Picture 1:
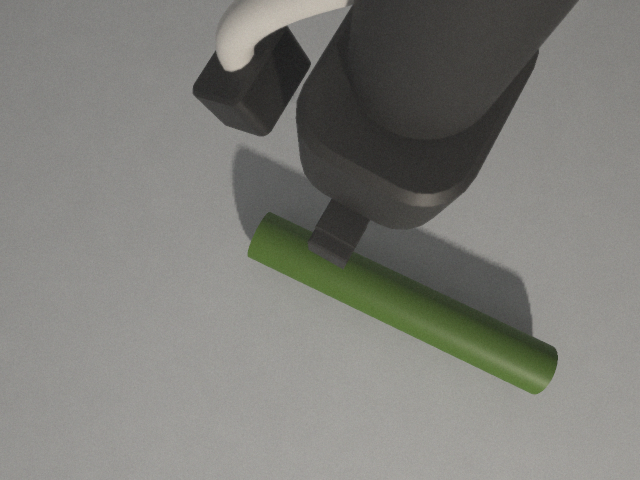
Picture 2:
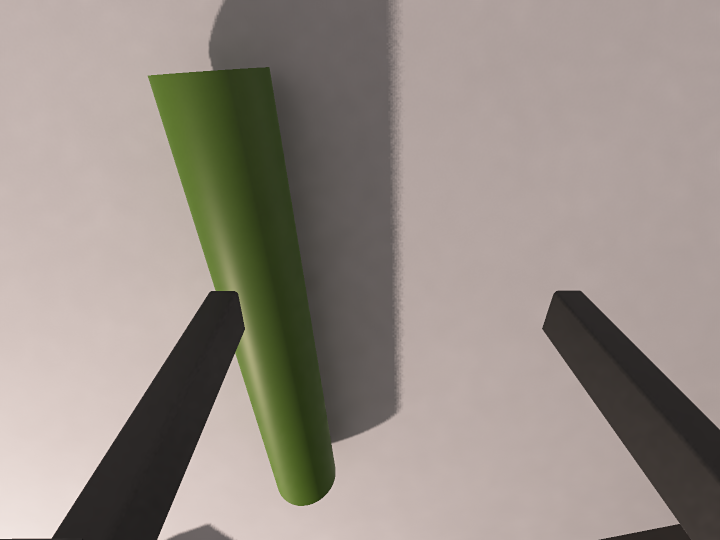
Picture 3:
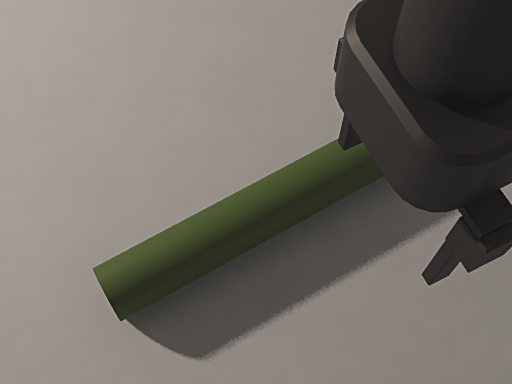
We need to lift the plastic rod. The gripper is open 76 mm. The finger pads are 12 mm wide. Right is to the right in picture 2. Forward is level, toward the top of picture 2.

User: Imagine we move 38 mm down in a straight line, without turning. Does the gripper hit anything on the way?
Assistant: Yes.
